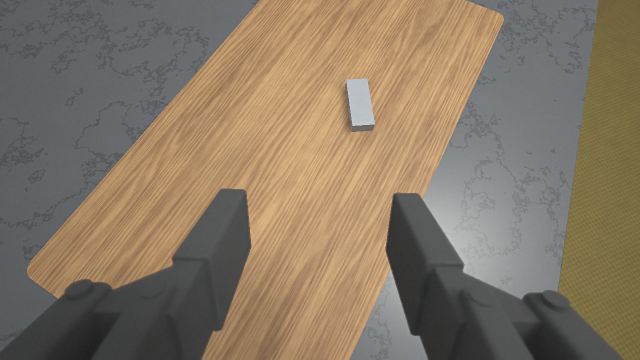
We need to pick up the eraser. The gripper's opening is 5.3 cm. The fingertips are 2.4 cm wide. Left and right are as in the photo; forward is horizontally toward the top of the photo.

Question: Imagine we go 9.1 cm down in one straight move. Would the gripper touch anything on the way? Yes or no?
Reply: No
